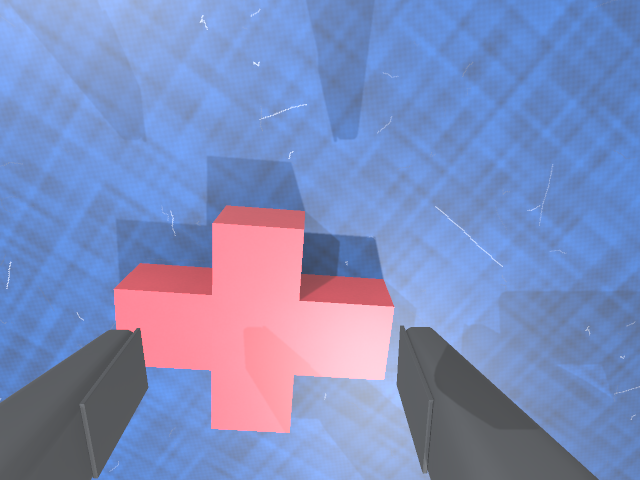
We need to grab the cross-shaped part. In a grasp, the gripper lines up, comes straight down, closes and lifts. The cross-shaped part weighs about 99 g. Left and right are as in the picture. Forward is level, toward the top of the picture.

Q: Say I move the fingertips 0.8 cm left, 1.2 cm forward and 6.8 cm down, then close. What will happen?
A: It's held firmly, and lifts cleanly.

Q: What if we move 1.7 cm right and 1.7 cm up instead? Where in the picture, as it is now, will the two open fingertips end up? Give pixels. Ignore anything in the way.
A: (198, 403) and (495, 400)
